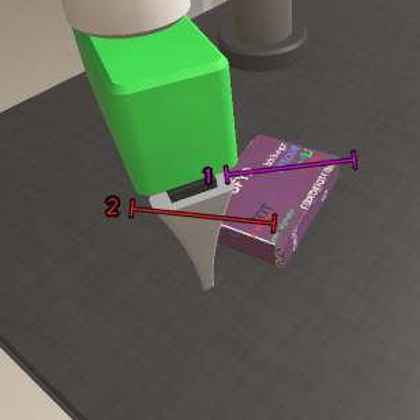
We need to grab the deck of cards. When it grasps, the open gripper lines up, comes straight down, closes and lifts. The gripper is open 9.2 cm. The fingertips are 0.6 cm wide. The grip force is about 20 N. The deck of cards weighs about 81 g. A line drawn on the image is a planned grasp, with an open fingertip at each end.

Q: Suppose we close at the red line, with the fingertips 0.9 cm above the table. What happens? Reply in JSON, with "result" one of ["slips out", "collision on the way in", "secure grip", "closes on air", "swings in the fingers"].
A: {"result": "collision on the way in"}
